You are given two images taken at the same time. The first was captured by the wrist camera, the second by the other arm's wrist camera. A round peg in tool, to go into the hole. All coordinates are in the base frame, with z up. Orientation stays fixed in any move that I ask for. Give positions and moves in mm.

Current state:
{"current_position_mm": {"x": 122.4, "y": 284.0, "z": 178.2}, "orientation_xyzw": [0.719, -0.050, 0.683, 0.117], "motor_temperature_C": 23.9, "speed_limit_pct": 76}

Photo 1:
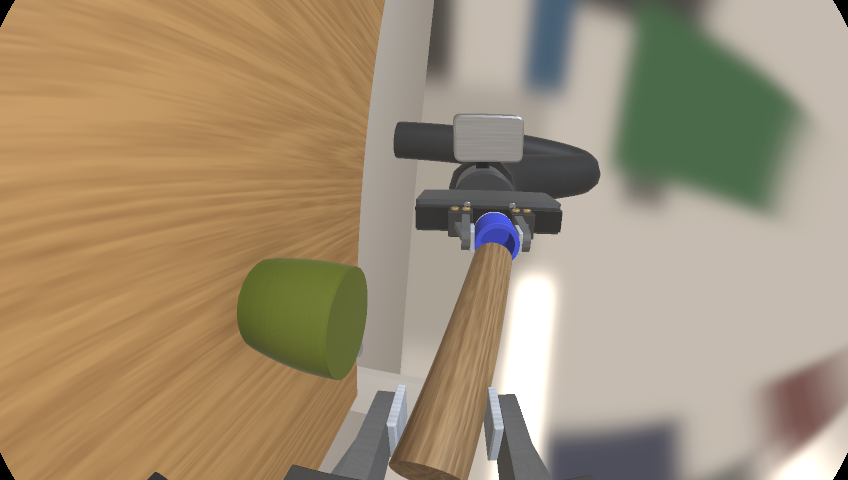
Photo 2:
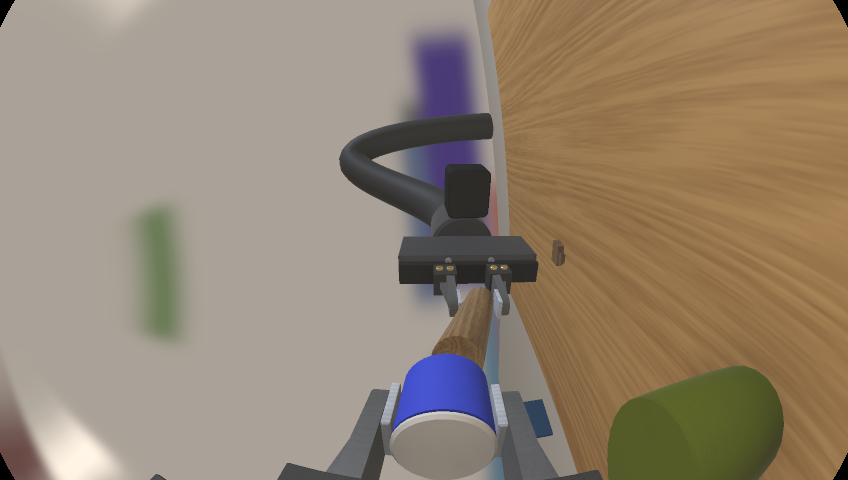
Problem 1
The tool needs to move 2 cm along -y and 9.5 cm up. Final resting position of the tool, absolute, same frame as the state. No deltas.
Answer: {"x": 122.4, "y": 264.0, "z": 273.2}
